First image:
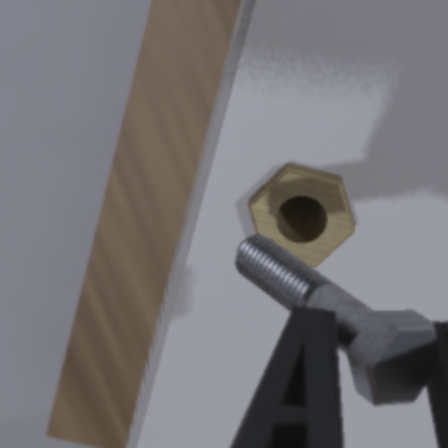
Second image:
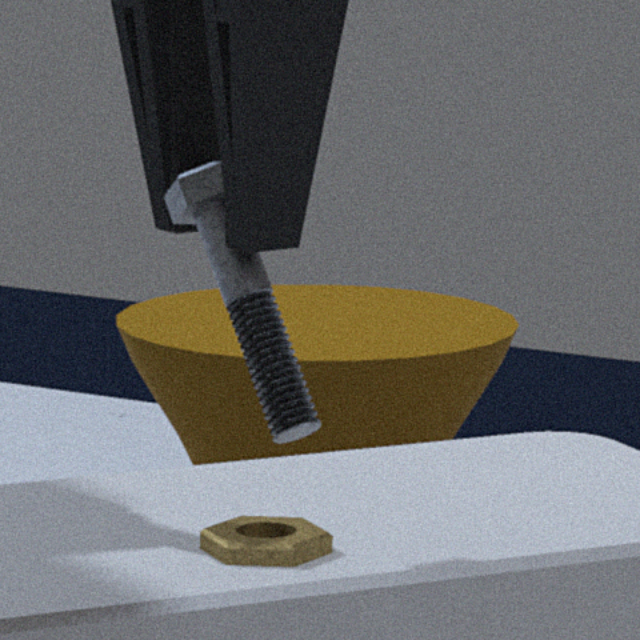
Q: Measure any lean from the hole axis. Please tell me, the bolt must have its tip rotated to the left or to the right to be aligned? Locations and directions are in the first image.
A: To the right.
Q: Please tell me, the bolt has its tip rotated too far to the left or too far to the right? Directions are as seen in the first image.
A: Too far to the left.
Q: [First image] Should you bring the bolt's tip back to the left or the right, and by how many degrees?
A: The right, 32°
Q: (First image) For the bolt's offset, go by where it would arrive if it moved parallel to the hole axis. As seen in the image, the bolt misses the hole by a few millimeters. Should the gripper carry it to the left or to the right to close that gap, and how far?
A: To the right, 5.2 mm
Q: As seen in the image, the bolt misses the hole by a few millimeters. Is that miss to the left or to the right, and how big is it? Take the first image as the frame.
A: To the left, 5.2 mm
